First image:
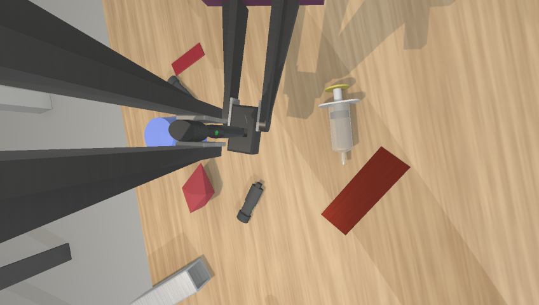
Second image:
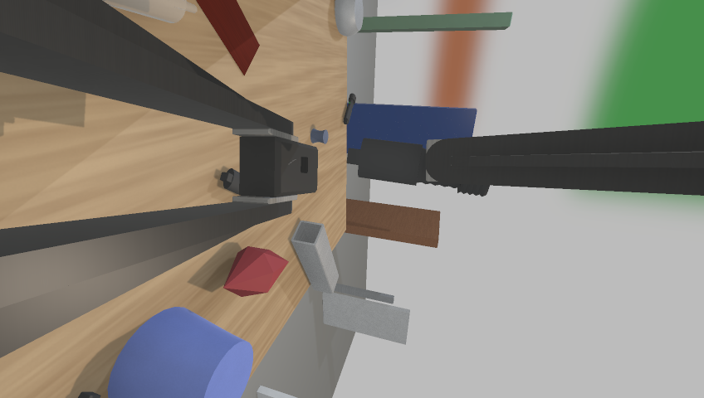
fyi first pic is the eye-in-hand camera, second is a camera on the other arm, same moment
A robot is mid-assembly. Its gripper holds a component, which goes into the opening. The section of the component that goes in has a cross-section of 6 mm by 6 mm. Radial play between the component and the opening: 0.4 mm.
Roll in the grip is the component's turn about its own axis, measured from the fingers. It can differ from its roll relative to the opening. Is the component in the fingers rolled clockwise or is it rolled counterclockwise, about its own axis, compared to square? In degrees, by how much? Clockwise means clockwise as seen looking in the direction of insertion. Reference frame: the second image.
Unclear from this view: probably between 28° clockwise and 2° counterclockwise. A closer look or another angle would help.
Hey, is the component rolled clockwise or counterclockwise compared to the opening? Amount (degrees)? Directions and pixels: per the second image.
Unclear from this view: somewhere between 20° clockwise and 10° counterclockwise. A closer look or another angle would help.
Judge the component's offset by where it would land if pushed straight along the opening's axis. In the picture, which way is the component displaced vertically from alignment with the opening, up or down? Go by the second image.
Up
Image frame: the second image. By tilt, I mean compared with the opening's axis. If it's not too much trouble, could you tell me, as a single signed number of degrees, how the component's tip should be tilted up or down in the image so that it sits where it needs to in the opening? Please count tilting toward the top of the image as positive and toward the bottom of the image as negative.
-6°
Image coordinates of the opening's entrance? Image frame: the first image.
[243, 132]
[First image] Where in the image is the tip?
[237, 131]
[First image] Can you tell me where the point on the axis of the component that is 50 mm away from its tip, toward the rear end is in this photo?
[183, 130]
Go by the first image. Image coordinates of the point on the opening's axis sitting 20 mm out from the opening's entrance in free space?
[232, 131]
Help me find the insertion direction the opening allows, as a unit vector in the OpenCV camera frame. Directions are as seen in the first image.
[0.26, -0.06, 0.96]
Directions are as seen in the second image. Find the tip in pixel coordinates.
[349, 156]
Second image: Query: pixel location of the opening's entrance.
[304, 164]
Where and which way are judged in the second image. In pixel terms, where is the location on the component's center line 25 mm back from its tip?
[413, 164]
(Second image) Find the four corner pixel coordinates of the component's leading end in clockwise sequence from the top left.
[348, 147], [352, 149], [350, 163], [346, 163]
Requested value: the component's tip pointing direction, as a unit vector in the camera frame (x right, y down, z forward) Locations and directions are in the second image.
[-0.96, -0.16, 0.23]
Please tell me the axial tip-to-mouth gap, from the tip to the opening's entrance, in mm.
19.3 mm
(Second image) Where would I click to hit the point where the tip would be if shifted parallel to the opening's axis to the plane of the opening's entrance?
[304, 155]
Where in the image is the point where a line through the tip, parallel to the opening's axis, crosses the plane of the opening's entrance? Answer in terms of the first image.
[248, 132]
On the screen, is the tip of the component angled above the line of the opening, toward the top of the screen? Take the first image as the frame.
Yes
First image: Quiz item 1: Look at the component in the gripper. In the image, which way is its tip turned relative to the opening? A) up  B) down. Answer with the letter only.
A
